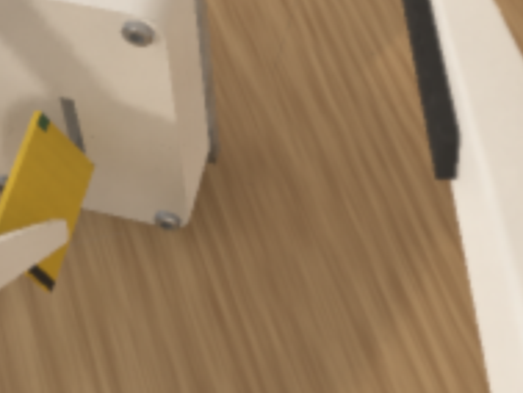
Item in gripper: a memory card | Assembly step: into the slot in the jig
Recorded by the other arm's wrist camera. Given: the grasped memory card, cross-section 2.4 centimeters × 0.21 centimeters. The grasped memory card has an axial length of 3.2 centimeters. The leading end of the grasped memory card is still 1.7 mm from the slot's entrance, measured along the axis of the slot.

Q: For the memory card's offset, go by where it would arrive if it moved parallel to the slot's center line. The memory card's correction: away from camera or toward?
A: Toward the camera.
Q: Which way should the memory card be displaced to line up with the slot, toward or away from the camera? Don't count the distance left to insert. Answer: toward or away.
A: toward
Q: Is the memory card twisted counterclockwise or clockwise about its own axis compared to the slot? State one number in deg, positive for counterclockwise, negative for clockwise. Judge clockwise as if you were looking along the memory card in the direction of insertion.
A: 27
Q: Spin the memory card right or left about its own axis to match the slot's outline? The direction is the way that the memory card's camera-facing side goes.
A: right
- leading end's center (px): x=65, y=138
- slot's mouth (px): x=73, y=126
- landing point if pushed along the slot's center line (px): x=67, y=132
